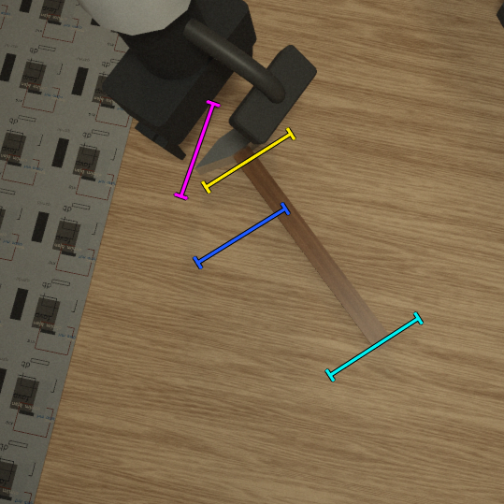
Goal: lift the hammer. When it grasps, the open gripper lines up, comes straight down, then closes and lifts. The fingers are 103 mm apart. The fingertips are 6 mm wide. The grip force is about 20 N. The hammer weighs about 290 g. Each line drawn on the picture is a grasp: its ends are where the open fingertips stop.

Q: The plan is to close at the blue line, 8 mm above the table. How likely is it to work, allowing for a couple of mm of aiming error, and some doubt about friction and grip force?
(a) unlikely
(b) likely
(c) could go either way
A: a
